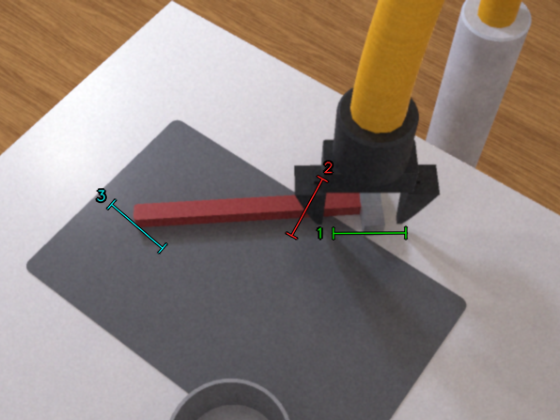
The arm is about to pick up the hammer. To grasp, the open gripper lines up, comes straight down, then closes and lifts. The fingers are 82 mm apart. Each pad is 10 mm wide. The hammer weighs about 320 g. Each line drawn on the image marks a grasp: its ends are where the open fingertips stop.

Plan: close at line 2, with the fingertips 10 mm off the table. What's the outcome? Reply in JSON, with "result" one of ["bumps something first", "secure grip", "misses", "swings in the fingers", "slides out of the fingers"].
{"result": "swings in the fingers"}
